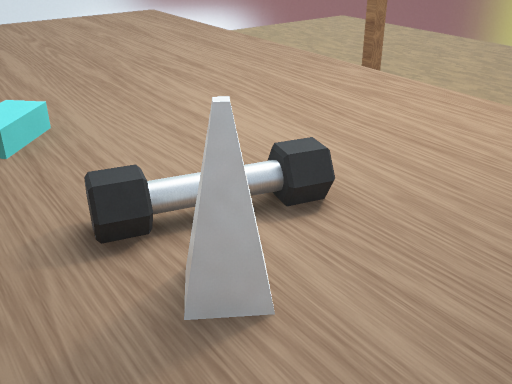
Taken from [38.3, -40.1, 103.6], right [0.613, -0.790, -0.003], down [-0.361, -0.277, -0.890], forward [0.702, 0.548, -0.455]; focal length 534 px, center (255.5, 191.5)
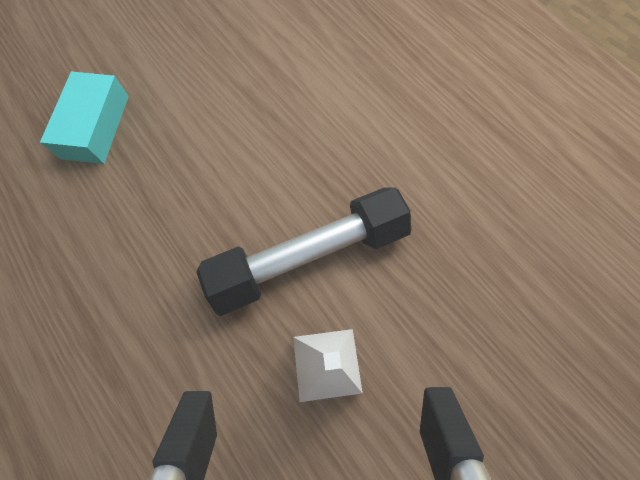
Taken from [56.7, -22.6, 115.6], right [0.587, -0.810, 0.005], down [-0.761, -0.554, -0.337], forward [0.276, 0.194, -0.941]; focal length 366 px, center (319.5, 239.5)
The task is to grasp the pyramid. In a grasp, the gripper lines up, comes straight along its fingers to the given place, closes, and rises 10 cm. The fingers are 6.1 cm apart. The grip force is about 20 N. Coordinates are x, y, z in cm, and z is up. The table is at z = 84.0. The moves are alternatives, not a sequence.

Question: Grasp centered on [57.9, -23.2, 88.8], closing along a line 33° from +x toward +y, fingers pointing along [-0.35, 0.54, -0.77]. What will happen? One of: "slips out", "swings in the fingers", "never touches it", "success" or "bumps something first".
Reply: success

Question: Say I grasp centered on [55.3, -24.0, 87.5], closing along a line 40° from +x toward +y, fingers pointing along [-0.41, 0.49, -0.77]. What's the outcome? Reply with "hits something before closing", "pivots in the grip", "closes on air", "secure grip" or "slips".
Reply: hits something before closing

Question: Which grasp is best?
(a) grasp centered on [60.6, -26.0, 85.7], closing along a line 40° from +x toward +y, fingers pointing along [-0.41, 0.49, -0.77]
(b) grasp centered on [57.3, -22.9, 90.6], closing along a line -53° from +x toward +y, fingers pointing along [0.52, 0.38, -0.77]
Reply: (b)

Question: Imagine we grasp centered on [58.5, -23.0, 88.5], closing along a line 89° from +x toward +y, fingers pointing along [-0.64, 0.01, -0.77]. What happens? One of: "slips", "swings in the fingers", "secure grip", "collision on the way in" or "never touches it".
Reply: slips

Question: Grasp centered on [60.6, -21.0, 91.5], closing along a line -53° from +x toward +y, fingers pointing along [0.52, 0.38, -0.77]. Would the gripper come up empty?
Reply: No

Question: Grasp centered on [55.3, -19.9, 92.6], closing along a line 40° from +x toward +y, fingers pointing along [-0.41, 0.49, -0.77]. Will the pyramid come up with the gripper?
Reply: Yes.

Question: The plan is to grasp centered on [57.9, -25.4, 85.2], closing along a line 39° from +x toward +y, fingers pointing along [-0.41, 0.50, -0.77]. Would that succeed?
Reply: No

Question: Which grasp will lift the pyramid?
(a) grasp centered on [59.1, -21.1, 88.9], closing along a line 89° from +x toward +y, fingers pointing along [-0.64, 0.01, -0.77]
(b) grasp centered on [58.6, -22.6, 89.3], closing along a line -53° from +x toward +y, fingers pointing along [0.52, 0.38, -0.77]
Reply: (b)

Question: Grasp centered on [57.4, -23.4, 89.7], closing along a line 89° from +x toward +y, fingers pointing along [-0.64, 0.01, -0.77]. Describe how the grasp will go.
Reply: It's held firmly, and lifts cleanly.
